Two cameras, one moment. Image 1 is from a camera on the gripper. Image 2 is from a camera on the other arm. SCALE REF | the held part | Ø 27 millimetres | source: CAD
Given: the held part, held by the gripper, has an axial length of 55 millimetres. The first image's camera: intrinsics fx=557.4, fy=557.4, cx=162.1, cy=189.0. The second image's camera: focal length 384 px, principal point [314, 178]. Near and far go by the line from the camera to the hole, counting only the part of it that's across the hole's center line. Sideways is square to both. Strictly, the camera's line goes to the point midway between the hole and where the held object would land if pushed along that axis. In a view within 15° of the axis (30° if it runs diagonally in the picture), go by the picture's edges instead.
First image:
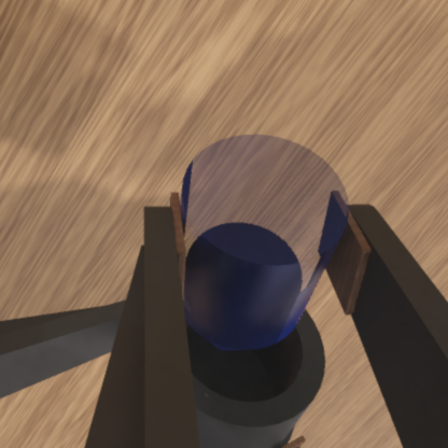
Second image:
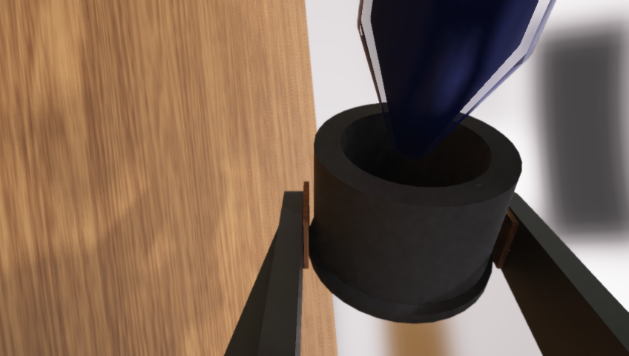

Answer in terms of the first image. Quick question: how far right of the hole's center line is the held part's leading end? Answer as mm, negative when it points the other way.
-3.5
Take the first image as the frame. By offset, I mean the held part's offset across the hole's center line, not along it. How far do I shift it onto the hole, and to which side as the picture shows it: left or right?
3.5 mm to the right
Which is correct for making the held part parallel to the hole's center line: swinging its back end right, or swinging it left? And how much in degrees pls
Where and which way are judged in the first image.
right, 3°
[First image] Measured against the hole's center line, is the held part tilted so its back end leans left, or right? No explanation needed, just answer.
left
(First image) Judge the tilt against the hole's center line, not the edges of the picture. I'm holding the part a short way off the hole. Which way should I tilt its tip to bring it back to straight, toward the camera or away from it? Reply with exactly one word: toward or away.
toward
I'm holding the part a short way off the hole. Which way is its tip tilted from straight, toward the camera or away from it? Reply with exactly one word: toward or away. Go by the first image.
away
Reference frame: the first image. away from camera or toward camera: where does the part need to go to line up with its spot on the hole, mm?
away from camera, 1.8 mm
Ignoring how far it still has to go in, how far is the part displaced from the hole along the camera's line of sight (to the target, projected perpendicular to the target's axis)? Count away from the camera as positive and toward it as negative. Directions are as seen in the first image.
-1.8 mm
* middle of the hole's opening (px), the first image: [239, 339]
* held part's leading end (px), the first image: [224, 337]
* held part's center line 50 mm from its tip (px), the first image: [259, 211]
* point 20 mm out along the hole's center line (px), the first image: [261, 291]
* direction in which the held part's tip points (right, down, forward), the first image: [-0.03, 0.63, 0.78]
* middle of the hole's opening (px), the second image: [413, 143]
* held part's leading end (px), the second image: [409, 149]
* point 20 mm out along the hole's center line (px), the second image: [430, 46]
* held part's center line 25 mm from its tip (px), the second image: [443, 25]
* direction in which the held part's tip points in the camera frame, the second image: [-0.04, 0.72, 0.69]
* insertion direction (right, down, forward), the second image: [0.00, 0.82, 0.58]
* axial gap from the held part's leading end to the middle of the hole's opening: 0.7 mm
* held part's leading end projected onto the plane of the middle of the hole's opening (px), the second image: [408, 152]
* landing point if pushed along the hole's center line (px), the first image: [224, 338]
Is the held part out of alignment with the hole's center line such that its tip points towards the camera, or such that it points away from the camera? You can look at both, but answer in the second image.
away
